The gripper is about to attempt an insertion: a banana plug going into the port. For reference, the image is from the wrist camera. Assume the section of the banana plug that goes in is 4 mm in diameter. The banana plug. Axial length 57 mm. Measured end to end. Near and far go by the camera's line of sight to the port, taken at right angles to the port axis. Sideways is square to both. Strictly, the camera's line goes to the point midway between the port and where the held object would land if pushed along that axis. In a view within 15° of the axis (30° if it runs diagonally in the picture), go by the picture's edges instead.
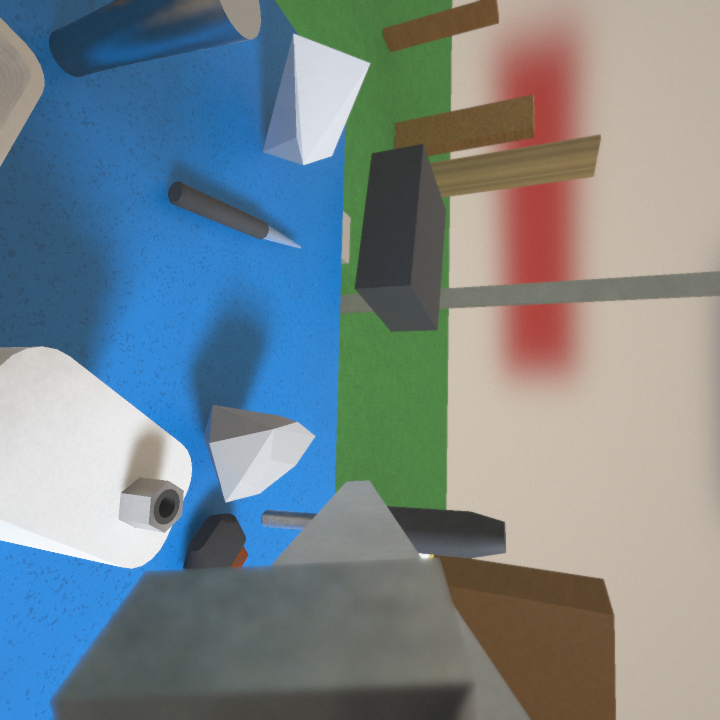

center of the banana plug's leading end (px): [264, 518]
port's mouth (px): [167, 506]
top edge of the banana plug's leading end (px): [264, 512]
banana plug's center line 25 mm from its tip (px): [359, 525]
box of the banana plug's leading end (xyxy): [261, 512, 266, 524]
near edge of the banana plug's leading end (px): [261, 517]
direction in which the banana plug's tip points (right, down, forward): [-0.95, 0.04, 0.32]
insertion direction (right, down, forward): [-0.93, 0.00, 0.38]
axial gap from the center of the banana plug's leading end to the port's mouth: 9.7 mm
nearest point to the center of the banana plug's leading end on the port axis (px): [203, 512]
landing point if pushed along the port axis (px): [231, 513]
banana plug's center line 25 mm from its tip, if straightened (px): [357, 531]
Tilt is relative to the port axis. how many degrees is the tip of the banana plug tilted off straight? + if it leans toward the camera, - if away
+2°
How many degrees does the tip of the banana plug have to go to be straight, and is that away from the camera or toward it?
2°, away from the camera
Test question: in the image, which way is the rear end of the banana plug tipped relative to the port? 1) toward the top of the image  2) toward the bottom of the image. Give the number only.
1
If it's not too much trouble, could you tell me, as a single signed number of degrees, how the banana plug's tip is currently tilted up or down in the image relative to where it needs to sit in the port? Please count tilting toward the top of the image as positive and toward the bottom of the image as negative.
-3°
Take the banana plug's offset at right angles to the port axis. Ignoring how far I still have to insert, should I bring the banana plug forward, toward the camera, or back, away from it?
I should bring it forward.
